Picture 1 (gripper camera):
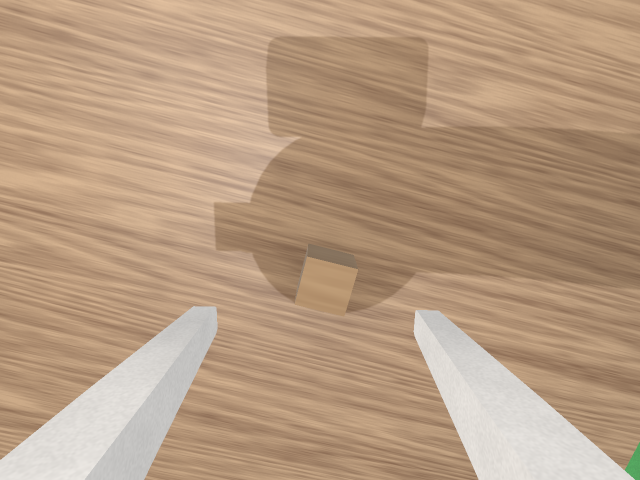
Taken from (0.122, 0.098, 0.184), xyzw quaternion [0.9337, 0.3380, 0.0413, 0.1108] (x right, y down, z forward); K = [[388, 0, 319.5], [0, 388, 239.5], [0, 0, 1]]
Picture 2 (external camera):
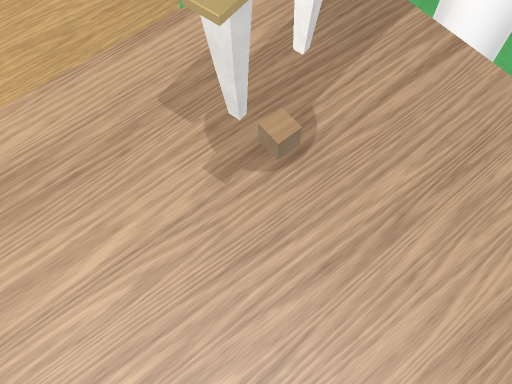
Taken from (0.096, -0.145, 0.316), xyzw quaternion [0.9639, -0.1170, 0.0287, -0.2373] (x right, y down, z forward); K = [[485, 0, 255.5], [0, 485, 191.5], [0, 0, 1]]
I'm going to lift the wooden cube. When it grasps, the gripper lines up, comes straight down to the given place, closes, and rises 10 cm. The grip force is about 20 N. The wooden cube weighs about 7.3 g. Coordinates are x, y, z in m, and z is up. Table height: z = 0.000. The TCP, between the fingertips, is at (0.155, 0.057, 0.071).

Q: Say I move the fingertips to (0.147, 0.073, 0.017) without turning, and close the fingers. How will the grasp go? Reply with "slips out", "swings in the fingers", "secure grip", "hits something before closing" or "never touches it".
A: never touches it

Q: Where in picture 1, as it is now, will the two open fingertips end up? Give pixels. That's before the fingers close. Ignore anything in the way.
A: (254, 228) and (396, 230)

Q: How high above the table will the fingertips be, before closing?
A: 0.017 m

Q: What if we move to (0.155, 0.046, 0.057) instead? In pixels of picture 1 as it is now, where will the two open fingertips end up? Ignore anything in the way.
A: (208, 323) and (383, 326)

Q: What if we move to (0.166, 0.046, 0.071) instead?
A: (221, 362) and (413, 365)

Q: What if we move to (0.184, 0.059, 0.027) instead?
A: (298, 311) and (441, 313)

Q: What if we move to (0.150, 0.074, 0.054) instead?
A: (245, 252) and (424, 255)

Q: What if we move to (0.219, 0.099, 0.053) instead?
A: (438, 318) and (608, 321)

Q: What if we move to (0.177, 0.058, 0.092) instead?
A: (263, 393) and (492, 397)

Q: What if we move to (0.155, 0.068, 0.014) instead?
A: (263, 246) and (400, 248)
